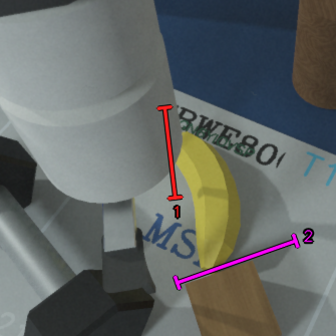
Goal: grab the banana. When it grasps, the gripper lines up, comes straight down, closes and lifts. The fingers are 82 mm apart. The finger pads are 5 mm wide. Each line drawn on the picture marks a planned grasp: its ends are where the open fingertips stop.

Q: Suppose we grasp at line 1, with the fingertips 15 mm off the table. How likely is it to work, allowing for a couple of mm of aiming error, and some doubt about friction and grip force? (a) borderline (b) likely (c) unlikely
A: c
